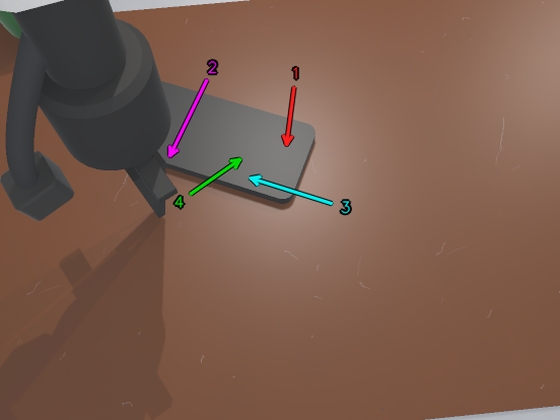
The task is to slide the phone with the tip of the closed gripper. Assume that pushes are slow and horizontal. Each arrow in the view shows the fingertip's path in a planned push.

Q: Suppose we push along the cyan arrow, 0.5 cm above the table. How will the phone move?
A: It slides, and turns clockwise by about 10° (seen from above).
